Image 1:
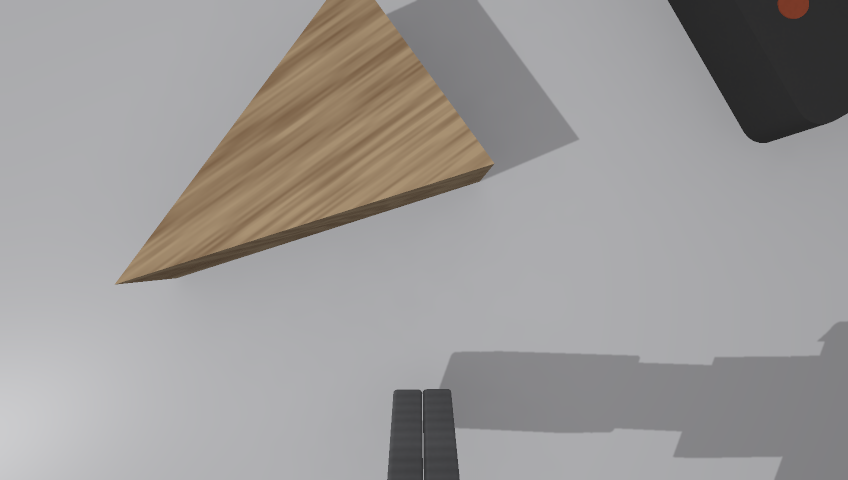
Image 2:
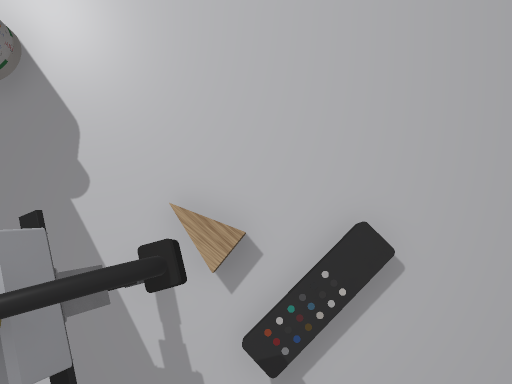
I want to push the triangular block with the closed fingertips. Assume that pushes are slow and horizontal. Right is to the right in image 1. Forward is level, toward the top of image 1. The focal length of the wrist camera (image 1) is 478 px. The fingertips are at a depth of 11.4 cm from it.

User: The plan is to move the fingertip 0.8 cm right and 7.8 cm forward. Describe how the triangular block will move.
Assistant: It slides, and turns counterclockwise by about 40° (seen from above).

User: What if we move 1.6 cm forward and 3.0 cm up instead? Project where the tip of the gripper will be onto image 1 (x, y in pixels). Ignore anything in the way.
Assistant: (423, 385)

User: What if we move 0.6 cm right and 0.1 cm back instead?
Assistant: (446, 422)
